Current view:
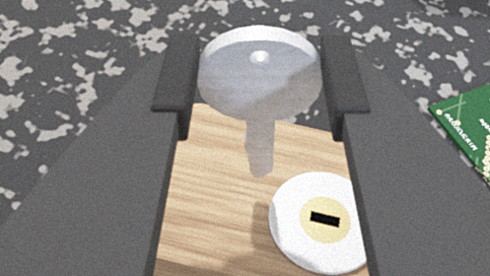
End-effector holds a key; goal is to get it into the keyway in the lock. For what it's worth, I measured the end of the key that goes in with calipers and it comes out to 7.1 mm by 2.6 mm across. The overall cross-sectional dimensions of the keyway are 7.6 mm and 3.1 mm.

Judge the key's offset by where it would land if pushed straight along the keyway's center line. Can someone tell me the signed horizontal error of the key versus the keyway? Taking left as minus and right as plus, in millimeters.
-18.8 mm
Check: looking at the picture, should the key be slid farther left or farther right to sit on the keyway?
Farther right
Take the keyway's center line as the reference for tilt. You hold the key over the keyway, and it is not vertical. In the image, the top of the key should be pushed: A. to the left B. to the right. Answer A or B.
B
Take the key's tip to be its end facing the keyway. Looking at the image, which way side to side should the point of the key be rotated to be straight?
Left
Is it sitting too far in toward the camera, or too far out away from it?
Too far out away from it
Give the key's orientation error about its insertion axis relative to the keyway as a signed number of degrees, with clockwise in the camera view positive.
-11°
